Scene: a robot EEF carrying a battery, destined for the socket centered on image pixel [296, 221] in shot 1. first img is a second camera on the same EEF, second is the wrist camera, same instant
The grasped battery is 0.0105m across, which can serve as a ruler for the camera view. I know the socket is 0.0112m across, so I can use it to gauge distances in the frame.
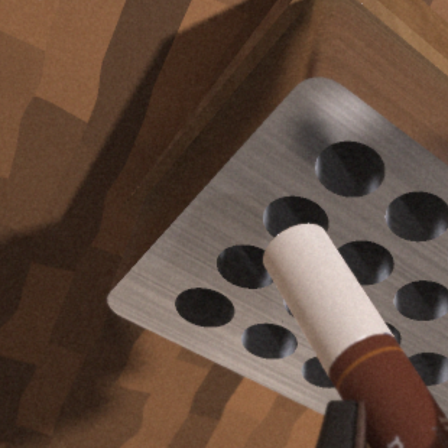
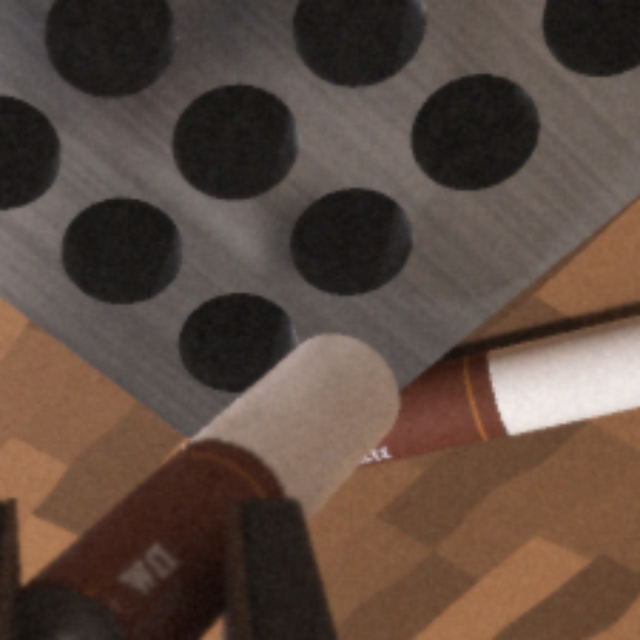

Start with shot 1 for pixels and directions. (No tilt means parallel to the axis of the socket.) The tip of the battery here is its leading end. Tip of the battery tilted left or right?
Left

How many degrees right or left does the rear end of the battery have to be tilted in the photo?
31° left.

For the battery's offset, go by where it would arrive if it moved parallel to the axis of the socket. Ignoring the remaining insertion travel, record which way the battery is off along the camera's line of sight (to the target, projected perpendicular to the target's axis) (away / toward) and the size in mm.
Toward, 7.0 mm

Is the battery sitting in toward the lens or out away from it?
in
